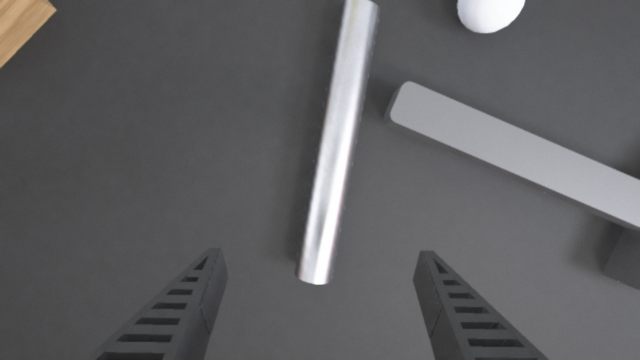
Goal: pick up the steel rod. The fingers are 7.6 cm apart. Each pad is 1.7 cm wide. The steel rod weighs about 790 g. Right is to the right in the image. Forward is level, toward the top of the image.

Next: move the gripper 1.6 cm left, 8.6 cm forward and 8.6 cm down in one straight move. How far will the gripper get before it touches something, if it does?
About 11.4 cm

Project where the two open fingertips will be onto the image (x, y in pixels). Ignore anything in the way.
[238, 89] and [355, 90]

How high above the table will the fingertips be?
2.0 cm
